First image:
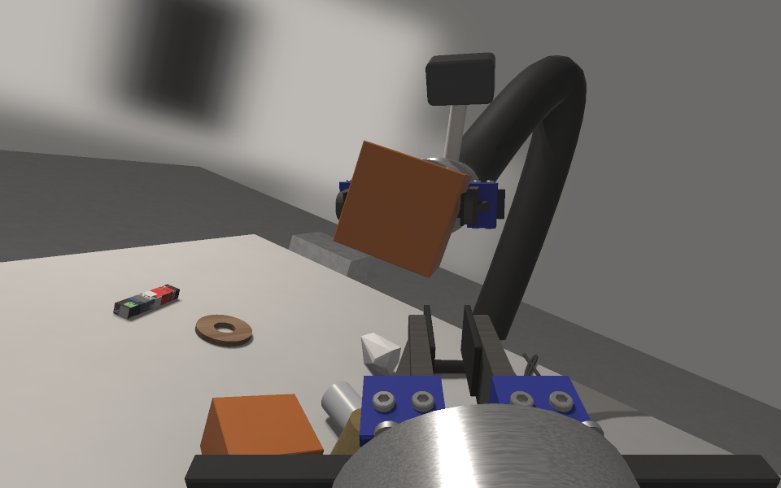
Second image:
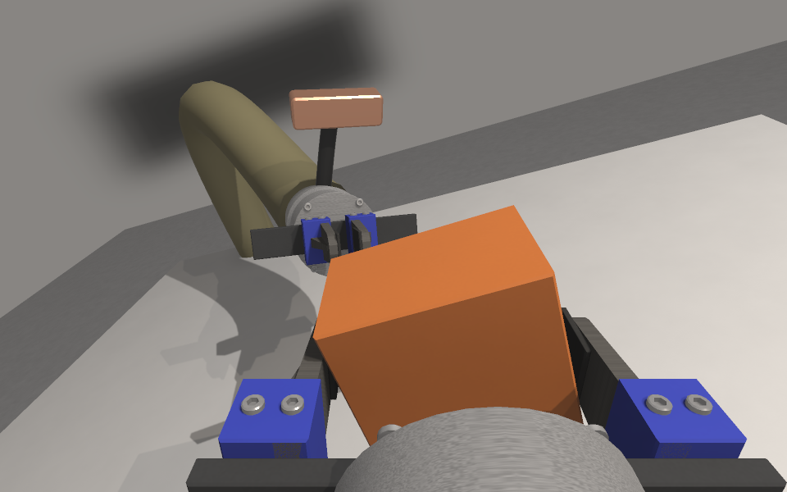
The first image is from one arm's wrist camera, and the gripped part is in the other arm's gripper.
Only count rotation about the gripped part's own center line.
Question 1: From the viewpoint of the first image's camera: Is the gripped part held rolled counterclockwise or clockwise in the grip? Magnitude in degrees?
Clockwise, 18°
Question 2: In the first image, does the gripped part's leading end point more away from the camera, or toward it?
Toward
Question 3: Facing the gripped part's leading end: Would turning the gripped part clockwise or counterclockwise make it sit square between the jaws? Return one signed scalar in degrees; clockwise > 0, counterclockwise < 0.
-18
